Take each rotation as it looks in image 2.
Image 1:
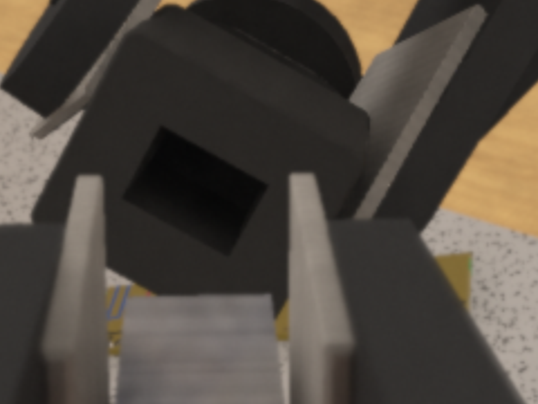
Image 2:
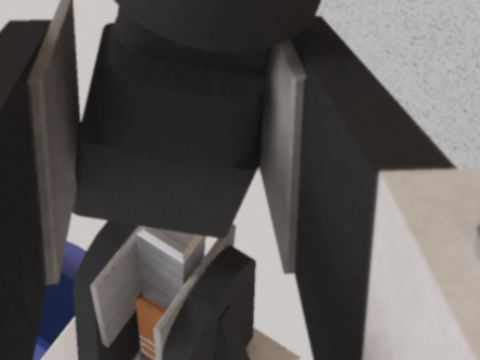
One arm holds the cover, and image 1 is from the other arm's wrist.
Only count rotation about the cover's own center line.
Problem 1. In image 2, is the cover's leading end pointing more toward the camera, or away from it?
Away
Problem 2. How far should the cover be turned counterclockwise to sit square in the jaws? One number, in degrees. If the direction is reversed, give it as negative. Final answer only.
8
